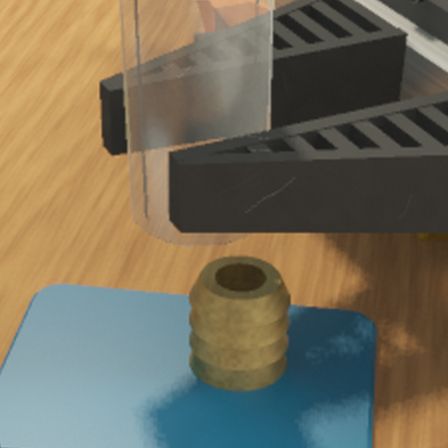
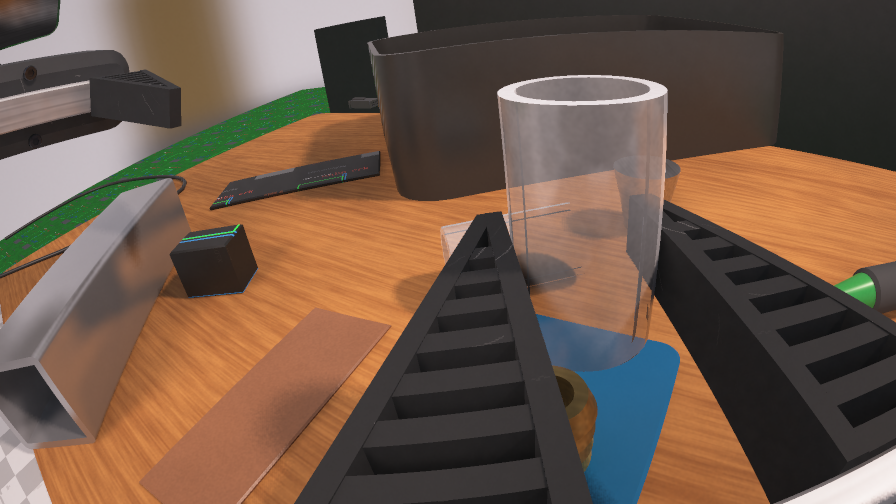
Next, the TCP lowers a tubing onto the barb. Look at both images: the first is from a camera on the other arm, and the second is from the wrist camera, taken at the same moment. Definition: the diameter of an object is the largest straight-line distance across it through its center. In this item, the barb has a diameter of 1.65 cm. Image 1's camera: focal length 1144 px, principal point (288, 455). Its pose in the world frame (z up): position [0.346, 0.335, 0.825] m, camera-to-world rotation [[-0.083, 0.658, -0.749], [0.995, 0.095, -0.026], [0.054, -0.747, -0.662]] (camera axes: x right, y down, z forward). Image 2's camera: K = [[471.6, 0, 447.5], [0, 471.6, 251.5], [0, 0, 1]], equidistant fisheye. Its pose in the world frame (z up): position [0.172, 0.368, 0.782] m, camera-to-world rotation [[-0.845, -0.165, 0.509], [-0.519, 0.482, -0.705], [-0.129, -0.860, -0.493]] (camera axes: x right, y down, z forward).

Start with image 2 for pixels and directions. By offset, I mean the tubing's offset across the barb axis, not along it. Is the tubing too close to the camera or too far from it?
Too far
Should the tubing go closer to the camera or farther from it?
Closer
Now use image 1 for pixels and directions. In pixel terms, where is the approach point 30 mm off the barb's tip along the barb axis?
(246, 96)
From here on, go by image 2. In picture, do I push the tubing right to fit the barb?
No
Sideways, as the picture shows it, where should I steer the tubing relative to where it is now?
Further left
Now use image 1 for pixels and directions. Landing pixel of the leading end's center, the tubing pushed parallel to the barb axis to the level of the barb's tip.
(199, 263)
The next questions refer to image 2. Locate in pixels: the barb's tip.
(548, 393)
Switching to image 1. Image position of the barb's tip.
(240, 277)
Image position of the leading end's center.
(199, 211)
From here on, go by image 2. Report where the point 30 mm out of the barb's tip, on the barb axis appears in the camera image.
(547, 226)
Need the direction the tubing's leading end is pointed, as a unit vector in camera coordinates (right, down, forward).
[0.13, 0.87, 0.48]
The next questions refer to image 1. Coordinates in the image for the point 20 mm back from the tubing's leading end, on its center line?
(197, 87)
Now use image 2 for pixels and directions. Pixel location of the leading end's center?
(582, 326)
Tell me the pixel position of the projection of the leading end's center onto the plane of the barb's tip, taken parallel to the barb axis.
(580, 369)
